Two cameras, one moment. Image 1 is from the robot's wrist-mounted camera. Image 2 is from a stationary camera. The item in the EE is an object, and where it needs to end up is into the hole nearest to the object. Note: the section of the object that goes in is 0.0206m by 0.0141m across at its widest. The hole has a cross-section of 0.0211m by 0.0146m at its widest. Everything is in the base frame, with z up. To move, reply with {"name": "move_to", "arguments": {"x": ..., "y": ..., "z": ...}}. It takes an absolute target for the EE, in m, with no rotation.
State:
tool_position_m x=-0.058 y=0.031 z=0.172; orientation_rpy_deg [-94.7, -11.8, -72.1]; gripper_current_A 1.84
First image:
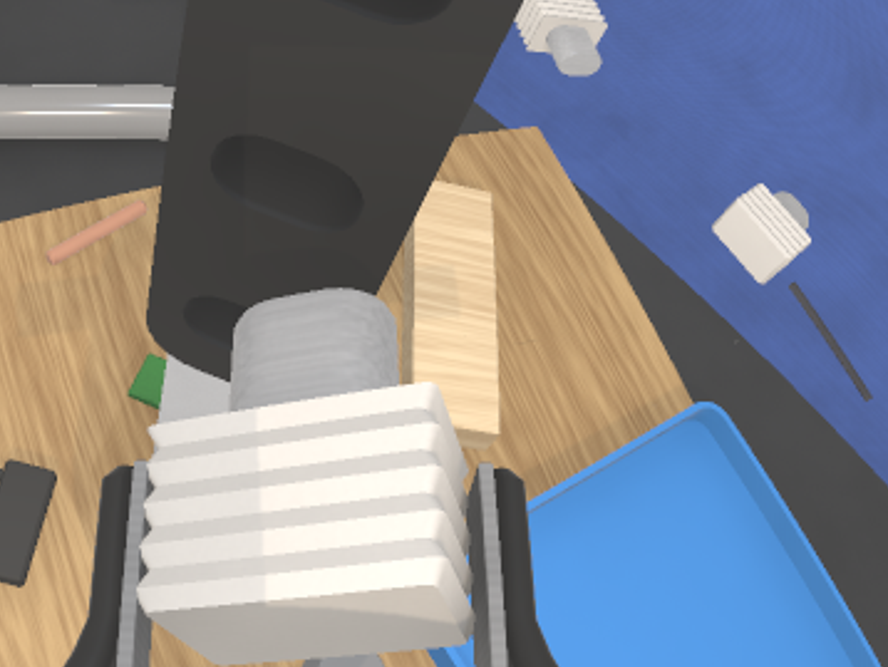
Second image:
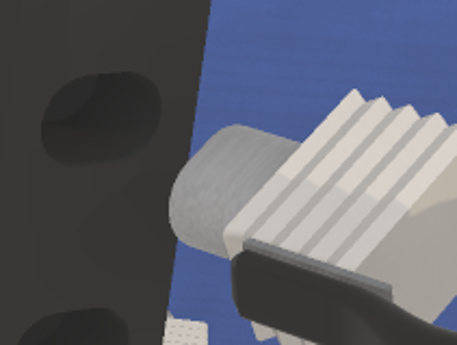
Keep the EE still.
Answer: {"name": "move_to", "arguments": {"x": -0.058, "y": 0.031, "z": 0.172}}
